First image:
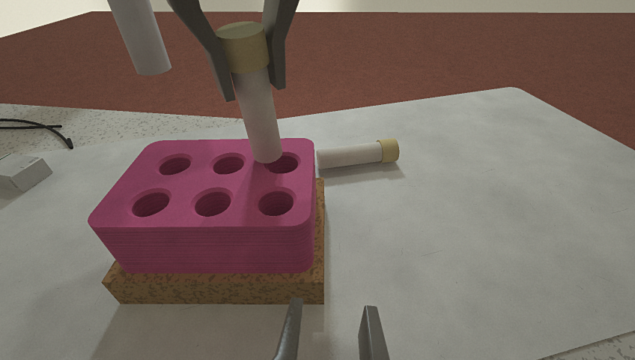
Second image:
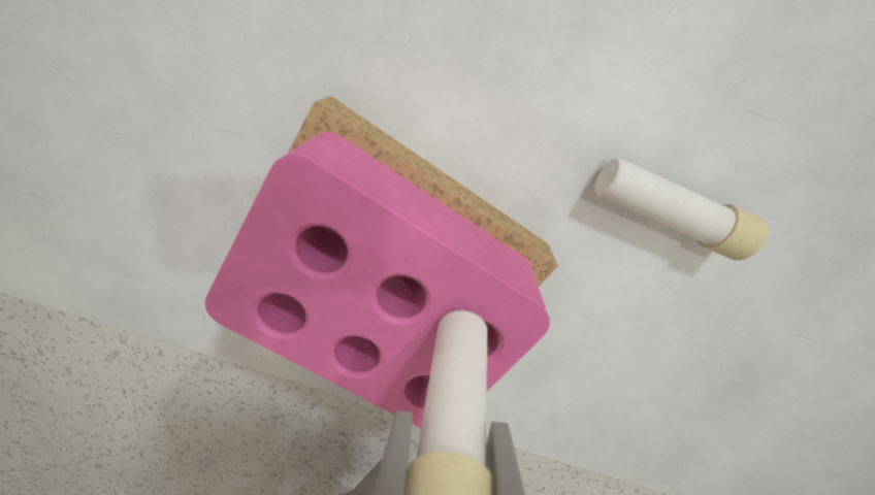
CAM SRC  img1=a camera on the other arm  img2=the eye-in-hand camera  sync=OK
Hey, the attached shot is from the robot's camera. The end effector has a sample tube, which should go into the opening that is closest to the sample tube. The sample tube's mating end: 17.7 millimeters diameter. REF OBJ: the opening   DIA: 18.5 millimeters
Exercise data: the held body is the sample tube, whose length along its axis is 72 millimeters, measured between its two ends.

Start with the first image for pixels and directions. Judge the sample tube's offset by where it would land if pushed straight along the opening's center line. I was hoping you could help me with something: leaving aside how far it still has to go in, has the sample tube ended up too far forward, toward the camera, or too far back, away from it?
back

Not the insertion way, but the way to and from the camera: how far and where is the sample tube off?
6.2 mm too far from the camera

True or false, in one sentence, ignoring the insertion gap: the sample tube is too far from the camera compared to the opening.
True, it is too far from the camera.

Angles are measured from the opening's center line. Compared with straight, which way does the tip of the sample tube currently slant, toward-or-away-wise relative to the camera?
Away from the camera

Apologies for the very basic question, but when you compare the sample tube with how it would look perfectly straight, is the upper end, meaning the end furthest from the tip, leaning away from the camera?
No

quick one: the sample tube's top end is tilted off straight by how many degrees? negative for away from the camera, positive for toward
+5°

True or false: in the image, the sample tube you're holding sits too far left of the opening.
True

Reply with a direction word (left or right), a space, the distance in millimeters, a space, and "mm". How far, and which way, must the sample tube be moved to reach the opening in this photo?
right 7.8 mm

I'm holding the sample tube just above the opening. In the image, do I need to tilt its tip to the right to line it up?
No

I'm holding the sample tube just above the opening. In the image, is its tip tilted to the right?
Yes
